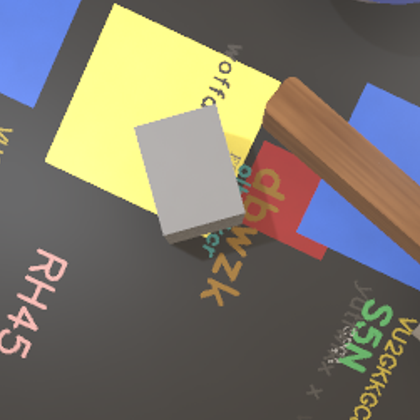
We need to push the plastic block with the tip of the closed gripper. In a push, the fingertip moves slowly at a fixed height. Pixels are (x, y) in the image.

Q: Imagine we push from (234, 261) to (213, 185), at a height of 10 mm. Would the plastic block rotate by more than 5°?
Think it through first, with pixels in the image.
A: In the image, it goes mostly up.
The center of mass is at (191, 179). Projected to the push's height, it's at (192, 183).
The push's line passes right of the center of mass.
Pushing up, right of the center of mass, turns it counterclockwise.
Answer: Yes
